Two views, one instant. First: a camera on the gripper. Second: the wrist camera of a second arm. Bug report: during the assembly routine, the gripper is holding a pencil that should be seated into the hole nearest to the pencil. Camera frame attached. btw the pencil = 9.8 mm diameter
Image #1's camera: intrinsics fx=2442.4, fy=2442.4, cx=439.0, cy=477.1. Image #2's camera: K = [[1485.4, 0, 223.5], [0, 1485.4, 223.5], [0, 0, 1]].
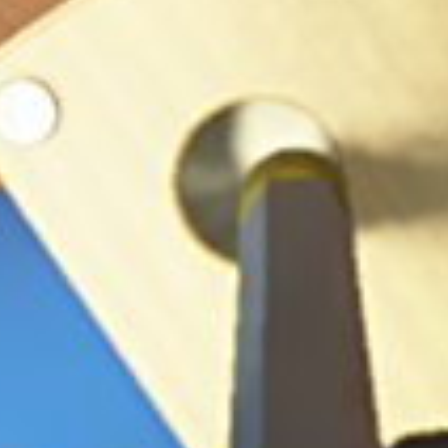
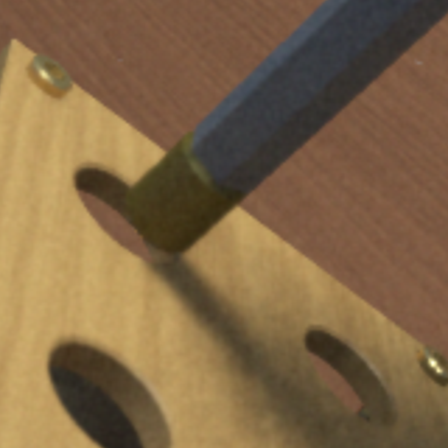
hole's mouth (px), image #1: [258, 184]
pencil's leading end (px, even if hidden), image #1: [295, 196]
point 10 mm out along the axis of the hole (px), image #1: [250, 195]
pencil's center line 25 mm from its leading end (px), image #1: [297, 262]
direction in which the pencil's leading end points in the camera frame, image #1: [-0.06, -0.32, 0.94]
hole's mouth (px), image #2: [127, 212]
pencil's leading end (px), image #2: [153, 224]
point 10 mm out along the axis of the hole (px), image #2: [183, 155]
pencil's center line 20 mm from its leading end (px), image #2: [268, 116]
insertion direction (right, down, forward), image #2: [-0.66, 0.66, 0.37]
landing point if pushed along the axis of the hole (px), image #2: [142, 235]
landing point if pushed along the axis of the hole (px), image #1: [296, 194]
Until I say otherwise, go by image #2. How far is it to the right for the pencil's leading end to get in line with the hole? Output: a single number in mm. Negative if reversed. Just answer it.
-3.1
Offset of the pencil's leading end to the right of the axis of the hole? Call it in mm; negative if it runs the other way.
3.1
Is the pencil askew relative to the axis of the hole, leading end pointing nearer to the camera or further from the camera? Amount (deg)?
7.1 degrees further
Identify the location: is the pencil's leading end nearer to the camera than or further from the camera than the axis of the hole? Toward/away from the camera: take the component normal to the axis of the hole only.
nearer
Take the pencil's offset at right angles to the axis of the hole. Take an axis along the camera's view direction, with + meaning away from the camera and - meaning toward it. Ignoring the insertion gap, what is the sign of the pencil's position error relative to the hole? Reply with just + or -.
-
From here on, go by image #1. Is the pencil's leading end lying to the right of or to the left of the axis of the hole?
right
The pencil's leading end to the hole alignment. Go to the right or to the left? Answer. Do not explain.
left
